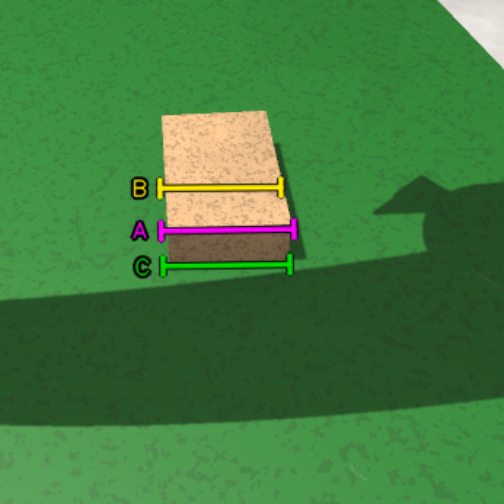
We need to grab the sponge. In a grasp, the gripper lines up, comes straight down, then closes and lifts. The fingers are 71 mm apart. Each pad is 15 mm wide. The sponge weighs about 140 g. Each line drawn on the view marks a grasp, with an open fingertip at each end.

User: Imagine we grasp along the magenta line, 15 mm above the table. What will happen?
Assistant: It's held firmly, and lifts cleanly.
